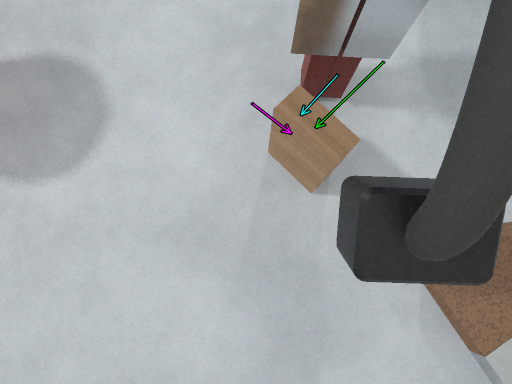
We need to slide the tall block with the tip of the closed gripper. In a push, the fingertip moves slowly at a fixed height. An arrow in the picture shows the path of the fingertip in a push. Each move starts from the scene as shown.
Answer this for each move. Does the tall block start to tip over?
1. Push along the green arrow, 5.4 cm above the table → Yes.
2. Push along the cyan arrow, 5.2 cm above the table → Yes.
